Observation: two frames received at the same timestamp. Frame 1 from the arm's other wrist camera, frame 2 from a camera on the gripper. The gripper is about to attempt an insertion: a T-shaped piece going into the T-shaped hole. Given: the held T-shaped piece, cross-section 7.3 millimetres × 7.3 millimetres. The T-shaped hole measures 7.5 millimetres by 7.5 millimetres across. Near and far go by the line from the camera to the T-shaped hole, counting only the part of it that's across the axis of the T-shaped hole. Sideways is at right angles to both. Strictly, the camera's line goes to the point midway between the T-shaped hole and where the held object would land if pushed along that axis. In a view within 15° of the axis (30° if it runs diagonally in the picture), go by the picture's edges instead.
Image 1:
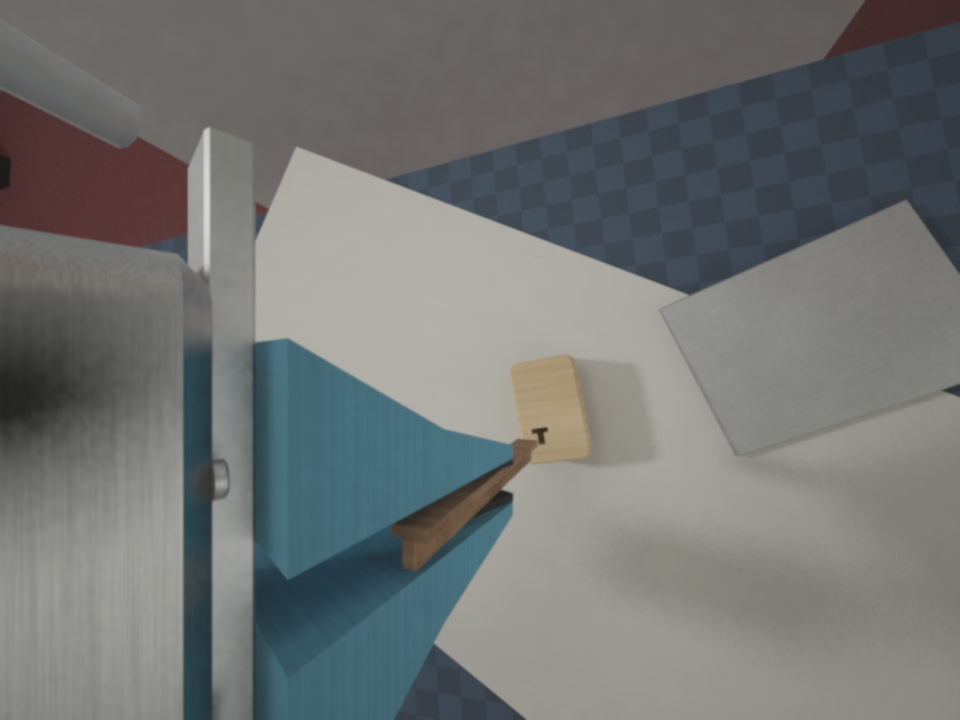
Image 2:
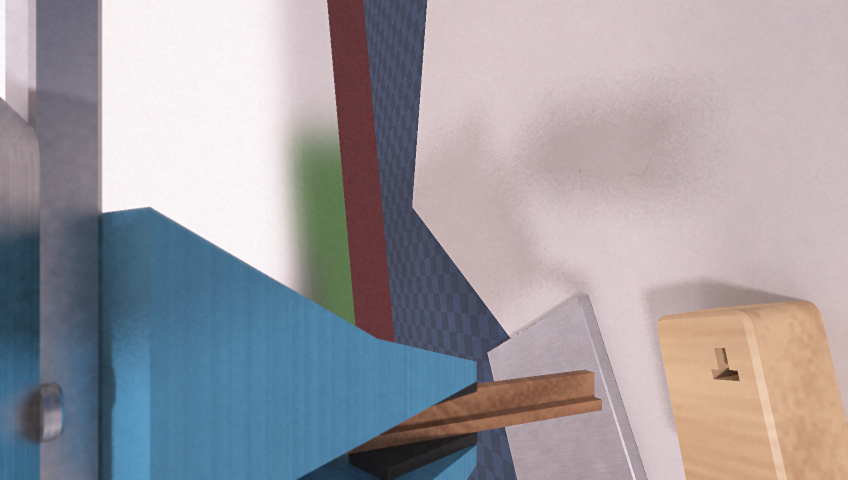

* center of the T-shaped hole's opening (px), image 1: (540, 436)
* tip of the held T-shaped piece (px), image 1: (527, 449)
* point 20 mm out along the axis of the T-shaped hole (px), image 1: (534, 442)
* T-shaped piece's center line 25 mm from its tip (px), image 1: (505, 468)
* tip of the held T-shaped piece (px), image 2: (590, 387)
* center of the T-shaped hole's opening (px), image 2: (722, 364)
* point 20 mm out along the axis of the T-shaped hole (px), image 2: (654, 376)
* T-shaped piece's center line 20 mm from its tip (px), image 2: (512, 399)
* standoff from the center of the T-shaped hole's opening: 36.7 mm
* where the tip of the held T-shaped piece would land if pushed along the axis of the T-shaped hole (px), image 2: (722, 363)
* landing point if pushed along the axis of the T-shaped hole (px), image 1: (540, 436)
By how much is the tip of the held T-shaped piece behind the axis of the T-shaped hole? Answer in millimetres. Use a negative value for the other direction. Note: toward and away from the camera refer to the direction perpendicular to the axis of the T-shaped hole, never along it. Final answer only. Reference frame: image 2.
0.0
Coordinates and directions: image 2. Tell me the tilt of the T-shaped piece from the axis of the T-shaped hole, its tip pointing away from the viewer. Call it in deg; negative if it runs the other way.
7
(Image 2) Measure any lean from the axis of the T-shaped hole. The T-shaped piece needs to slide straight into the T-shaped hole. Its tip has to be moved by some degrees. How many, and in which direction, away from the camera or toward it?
7 degrees, toward the camera.
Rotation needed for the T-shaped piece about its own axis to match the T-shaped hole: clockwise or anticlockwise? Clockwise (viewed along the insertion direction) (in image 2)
anticlockwise
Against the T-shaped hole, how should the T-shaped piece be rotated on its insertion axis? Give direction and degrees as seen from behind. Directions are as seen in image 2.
Anticlockwise 11°
